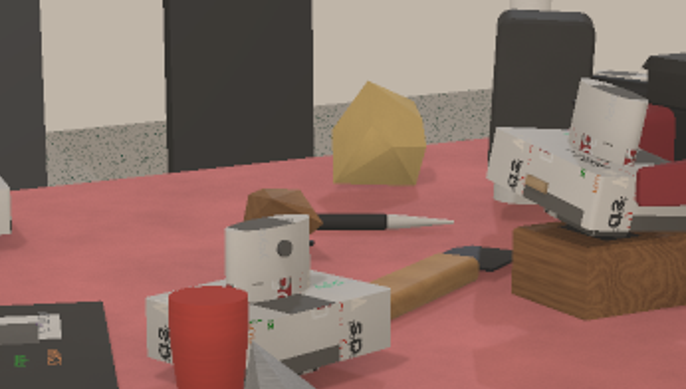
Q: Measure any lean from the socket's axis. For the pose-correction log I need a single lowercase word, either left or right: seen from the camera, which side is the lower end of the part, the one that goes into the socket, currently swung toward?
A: left

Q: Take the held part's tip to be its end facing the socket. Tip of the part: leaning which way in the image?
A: Left

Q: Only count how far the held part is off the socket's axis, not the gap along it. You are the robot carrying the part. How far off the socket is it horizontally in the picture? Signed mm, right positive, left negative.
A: -4.5 mm

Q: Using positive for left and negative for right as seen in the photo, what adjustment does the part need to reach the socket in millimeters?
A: -4.5 mm

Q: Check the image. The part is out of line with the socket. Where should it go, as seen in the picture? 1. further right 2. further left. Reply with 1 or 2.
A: 1
